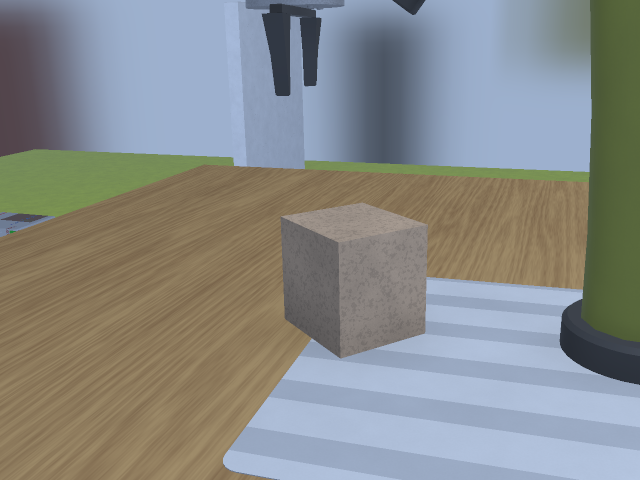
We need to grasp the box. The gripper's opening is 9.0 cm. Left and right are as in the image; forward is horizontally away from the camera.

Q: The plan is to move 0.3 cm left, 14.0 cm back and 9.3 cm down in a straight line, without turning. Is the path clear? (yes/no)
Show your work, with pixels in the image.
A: Path of the gripper's tip: [297, 90] to [289, 269]
Height above the table: 14.9 cm to 5.6 cm
After 13.8 cm, a finger hits the box at [312, 211].
Answer: no
